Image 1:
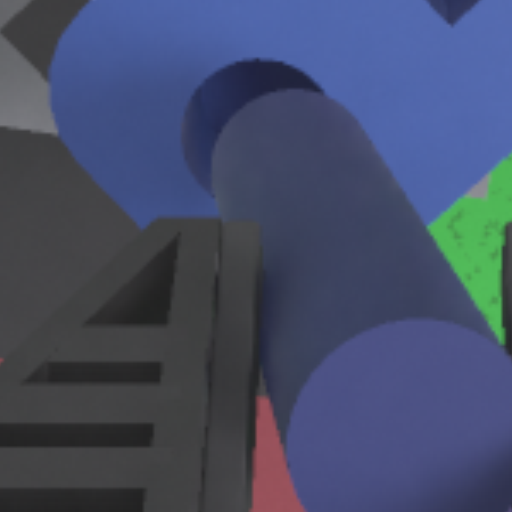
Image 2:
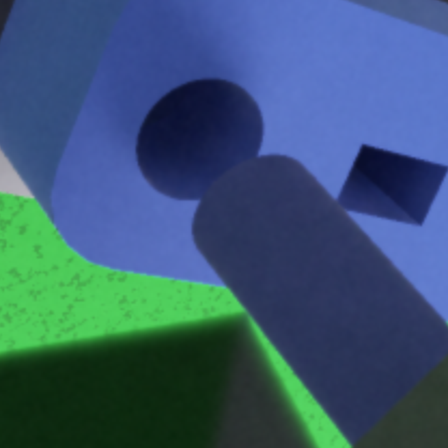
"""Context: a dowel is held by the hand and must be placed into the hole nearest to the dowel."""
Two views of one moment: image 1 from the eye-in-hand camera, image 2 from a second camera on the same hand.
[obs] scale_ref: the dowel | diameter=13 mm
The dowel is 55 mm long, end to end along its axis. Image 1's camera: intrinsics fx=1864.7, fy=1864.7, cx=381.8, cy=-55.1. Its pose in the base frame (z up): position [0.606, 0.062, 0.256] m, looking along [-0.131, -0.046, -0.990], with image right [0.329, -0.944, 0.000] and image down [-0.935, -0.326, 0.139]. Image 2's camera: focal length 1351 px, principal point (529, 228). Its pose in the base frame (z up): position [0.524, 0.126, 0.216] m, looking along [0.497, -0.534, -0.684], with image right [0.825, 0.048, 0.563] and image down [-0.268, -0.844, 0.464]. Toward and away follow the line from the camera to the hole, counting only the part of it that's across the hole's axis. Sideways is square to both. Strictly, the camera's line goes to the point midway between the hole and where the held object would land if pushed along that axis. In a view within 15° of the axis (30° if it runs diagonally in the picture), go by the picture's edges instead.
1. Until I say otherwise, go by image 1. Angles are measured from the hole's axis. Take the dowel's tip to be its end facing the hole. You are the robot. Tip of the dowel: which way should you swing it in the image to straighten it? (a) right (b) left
a
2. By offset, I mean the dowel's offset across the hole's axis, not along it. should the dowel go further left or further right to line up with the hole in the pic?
further left
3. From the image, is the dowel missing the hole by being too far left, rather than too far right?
No
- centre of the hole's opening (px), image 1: (259, 136)
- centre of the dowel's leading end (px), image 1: (292, 169)
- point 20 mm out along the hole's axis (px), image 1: (242, 200)
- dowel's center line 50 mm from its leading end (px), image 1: (397, 406)
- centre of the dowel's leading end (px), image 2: (254, 210)
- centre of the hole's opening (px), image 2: (201, 140)
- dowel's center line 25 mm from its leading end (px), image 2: (392, 374)
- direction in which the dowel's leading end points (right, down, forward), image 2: [-0.59, -0.57, 0.57]
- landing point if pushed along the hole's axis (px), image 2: (212, 165)
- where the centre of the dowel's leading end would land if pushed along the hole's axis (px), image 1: (297, 138)
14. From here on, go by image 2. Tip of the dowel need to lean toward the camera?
No
